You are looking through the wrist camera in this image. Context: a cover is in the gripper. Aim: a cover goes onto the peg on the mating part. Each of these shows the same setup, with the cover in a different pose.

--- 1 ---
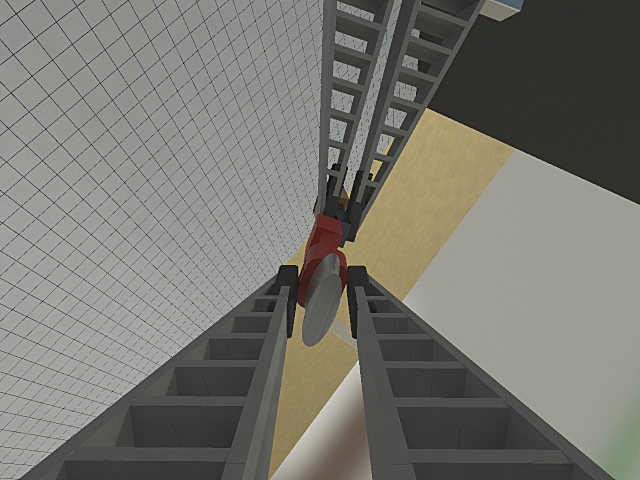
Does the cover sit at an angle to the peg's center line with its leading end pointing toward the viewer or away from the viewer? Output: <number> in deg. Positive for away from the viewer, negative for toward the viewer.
10
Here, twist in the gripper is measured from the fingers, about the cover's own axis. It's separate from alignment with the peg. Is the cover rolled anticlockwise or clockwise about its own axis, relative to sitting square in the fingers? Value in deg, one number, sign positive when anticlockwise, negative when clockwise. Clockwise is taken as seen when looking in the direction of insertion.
-20
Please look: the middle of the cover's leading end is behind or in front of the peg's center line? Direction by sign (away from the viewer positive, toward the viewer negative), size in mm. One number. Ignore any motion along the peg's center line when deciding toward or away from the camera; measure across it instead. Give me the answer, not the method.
-5.2
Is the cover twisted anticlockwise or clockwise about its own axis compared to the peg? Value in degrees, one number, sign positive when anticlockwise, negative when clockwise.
-3

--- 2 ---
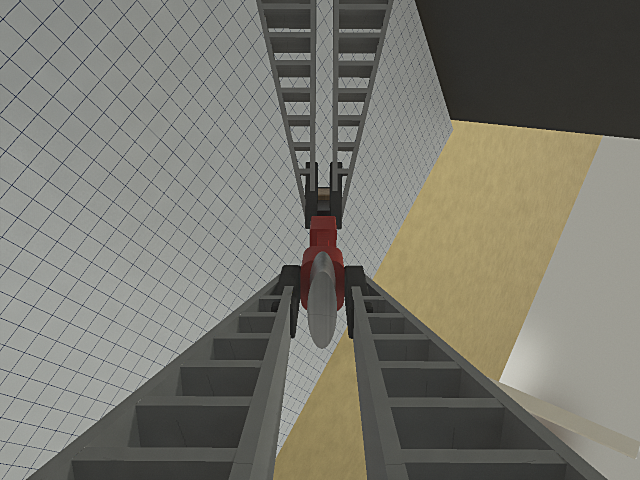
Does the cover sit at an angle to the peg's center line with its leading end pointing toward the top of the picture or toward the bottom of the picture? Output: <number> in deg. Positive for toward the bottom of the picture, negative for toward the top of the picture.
0
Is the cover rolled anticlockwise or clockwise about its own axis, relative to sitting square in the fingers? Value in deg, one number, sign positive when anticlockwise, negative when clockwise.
0
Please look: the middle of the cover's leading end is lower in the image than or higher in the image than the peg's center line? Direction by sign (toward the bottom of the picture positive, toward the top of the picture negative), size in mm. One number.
0.0
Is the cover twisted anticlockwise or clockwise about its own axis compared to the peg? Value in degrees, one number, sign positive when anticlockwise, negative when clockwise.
0

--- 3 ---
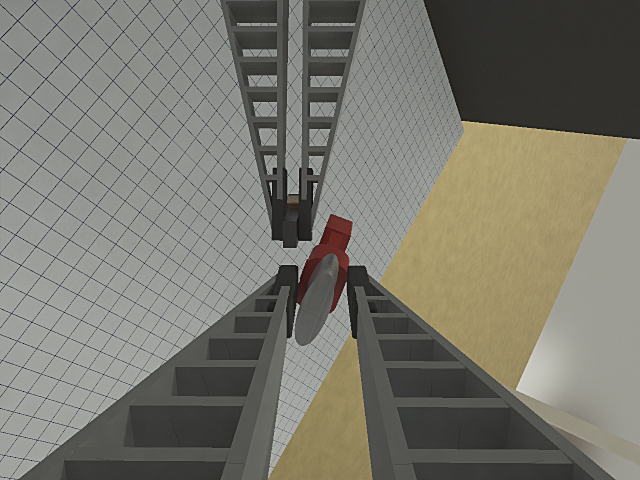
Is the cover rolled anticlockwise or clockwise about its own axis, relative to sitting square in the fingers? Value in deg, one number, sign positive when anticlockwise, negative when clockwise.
-20
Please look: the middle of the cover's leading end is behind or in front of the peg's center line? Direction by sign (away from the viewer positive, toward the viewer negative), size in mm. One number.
-5.5
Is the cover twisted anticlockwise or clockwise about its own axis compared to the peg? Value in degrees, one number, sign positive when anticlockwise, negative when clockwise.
-20
